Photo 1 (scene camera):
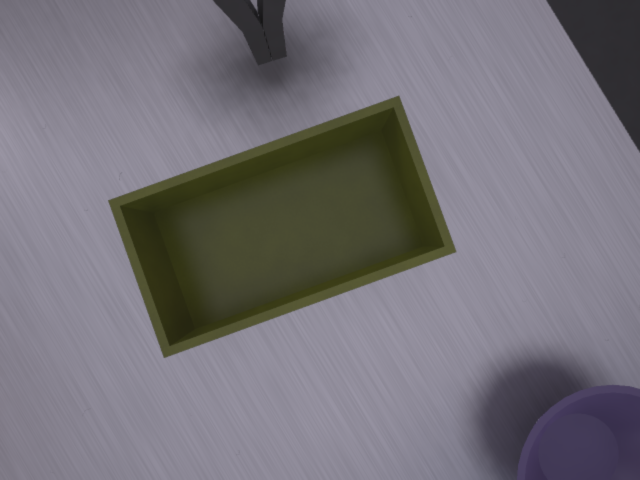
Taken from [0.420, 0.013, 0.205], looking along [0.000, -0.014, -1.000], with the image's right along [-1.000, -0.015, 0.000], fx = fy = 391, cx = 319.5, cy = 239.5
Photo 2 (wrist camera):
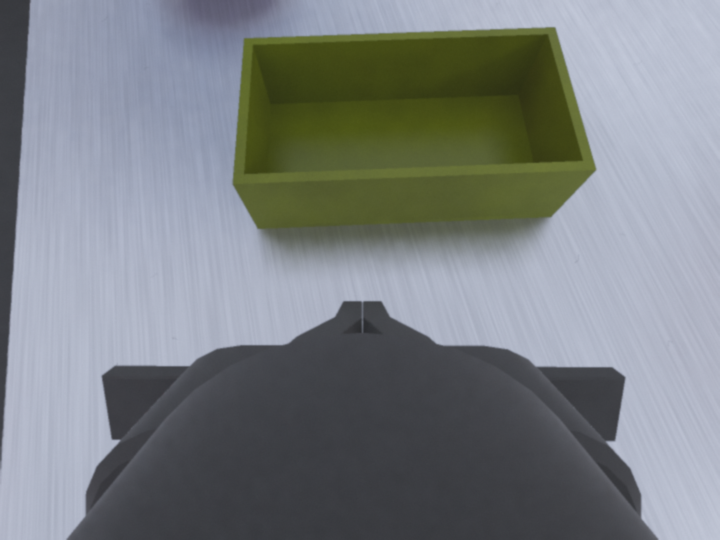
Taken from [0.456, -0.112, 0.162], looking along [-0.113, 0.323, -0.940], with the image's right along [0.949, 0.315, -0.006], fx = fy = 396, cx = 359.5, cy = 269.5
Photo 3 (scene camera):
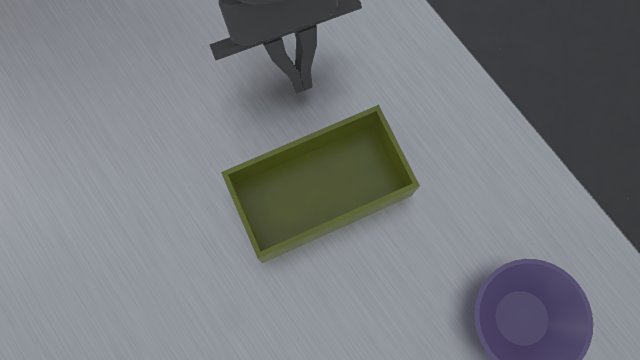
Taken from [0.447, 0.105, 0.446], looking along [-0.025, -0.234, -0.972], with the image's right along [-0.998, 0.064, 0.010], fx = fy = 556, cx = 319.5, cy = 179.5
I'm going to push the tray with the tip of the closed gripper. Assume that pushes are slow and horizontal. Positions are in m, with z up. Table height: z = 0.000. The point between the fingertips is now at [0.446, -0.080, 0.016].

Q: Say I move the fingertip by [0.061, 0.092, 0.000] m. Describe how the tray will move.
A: It slides, and turns counterclockwise by about 15° (seen from above).

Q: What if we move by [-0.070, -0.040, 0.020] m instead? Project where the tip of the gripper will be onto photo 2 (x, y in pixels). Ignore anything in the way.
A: [112, 355]
